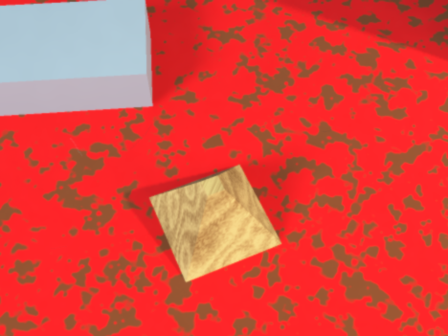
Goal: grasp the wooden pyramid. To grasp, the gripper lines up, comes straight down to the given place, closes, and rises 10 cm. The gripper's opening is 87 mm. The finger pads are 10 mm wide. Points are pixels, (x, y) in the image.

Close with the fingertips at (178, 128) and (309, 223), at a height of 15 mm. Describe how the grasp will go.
It slips out of the fingers as they lift.
